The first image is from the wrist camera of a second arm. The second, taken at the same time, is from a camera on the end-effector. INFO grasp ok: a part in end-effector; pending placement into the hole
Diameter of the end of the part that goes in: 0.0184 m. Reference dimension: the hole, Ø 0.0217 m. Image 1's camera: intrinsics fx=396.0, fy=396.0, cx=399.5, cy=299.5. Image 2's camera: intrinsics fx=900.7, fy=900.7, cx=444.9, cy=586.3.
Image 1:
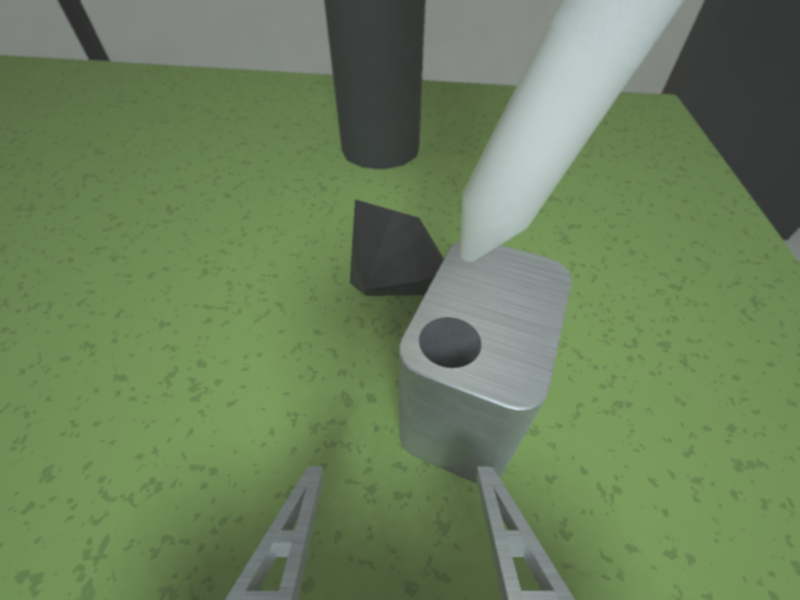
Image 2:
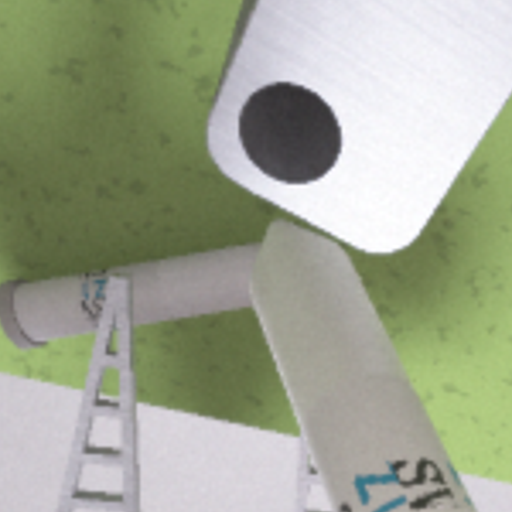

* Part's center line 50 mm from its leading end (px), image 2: [357, 407]
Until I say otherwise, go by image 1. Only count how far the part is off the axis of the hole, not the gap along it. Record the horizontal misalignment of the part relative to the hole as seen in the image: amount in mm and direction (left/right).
1 mm right
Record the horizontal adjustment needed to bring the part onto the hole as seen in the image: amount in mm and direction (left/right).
1 mm left
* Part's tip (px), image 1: [466, 256]
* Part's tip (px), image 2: [279, 231]
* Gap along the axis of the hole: 38 mm
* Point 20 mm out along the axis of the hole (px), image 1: [455, 303]
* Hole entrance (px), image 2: [290, 135]
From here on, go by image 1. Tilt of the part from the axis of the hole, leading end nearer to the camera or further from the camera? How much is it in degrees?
Nearer, 7°
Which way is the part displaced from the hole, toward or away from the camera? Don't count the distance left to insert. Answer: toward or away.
away
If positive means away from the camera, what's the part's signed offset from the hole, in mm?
+2 mm
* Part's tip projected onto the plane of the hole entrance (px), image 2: [297, 128]
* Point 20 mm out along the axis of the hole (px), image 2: [281, 187]
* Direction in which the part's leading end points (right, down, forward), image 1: [-0.33, 0.66, 0.67]
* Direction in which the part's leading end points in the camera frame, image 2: [-0.34, -0.76, 0.56]
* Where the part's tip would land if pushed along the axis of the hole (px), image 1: [453, 337]
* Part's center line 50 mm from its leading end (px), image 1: [580, 65]
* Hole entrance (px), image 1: [450, 341]
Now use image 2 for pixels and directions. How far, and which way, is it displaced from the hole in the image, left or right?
1 mm right
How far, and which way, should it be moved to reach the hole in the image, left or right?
1 mm left
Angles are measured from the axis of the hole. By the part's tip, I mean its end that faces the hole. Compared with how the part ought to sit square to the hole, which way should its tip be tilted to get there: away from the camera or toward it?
Toward it
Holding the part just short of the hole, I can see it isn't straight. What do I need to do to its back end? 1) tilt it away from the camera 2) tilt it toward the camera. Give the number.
1
